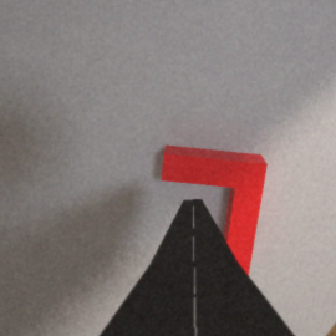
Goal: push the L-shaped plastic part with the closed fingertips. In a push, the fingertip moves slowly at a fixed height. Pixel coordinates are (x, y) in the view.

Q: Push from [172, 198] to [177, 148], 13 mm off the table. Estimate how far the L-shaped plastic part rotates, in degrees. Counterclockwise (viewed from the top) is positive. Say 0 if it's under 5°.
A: -29
